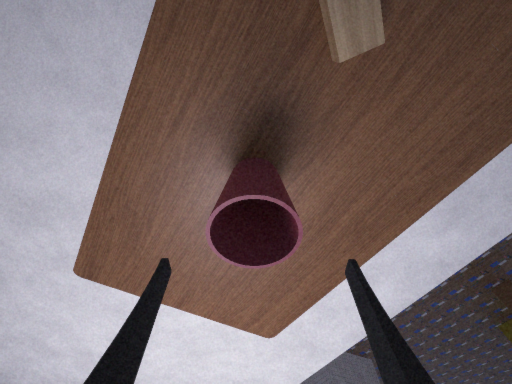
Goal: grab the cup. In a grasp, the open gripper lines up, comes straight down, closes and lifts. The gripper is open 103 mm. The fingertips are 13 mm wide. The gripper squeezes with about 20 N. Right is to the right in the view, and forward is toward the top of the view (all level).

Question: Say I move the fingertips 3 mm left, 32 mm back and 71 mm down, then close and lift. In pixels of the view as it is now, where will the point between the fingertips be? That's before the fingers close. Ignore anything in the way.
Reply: (254, 227)

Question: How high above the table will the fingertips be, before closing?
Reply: 71 mm

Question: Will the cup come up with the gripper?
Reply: Yes.

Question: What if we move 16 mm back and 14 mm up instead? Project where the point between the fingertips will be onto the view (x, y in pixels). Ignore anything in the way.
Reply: (257, 303)

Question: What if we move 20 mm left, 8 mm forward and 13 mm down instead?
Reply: (225, 239)

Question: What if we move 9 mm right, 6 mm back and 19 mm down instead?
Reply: (271, 248)

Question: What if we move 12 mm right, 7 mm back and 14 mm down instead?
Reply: (277, 255)
